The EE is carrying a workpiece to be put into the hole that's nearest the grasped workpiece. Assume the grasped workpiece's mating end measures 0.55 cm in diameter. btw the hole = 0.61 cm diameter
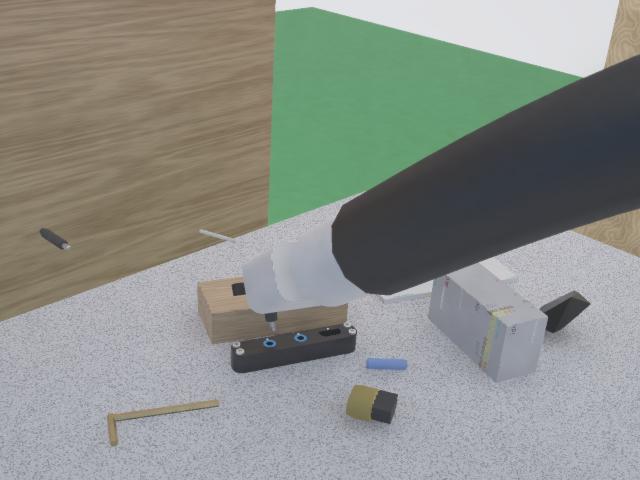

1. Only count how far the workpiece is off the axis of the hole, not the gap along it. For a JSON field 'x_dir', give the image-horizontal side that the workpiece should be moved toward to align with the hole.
left

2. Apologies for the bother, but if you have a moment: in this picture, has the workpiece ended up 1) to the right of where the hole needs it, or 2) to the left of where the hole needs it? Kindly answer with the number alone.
1

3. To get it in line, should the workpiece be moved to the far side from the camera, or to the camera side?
To the camera side, 7.6 mm.

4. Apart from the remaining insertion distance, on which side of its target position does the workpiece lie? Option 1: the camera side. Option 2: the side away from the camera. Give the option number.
2

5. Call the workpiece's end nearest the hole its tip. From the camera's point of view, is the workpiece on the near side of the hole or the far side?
The far side.

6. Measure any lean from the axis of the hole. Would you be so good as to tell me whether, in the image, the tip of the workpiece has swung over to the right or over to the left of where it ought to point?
It has swung 10° over to the right.

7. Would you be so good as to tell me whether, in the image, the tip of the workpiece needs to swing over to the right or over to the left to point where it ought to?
It needs to swing 10° over to the left.
